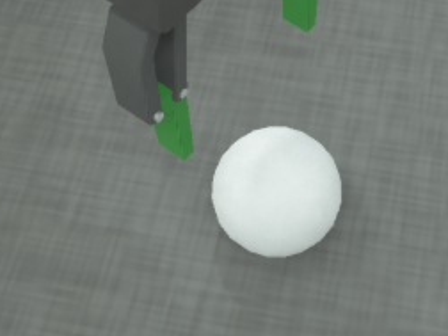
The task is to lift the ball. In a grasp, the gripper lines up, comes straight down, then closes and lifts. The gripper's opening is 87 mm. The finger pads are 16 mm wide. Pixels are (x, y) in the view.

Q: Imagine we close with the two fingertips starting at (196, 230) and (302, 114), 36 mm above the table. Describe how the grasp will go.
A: It's held firmly, and lifts cleanly.
